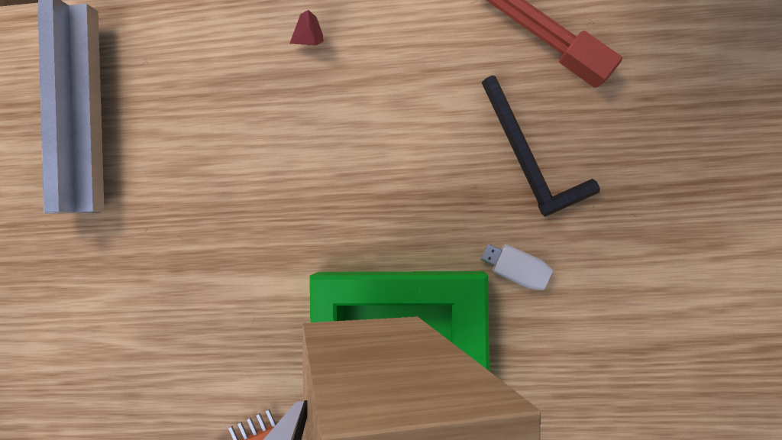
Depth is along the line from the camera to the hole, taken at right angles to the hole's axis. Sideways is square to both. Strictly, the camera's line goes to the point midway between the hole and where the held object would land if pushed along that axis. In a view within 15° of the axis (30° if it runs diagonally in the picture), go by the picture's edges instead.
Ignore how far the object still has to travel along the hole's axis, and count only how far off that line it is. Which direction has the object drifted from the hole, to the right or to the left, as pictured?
It has drifted to the left.

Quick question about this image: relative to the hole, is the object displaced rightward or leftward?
It's displaced leftward.

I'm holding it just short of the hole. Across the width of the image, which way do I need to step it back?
To the right.

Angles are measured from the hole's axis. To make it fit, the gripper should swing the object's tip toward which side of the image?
Right
